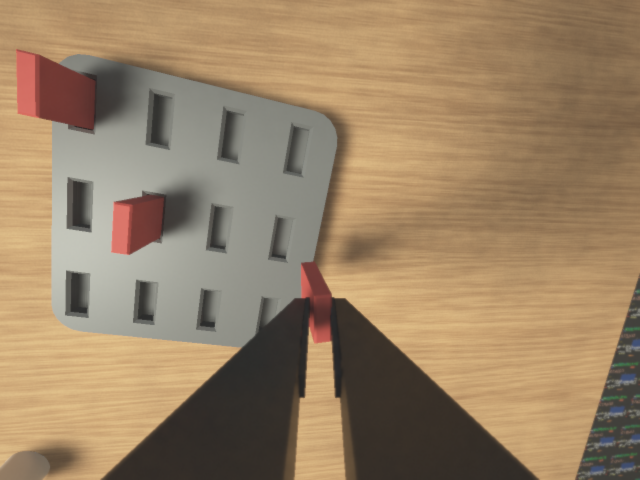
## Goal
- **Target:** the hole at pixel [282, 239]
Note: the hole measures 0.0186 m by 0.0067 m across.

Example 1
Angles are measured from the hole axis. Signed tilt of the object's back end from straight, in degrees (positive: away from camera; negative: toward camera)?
+4°
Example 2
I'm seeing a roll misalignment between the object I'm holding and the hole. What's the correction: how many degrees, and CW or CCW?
12° CW
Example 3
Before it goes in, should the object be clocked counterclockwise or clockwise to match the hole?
clockwise
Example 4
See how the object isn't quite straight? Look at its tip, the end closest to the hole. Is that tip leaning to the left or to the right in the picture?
Left
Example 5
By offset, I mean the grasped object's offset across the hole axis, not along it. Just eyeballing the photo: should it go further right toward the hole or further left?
It should go further left.
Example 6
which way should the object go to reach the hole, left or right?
left
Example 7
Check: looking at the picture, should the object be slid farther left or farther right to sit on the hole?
Farther left
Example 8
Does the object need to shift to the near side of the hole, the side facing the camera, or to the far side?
near
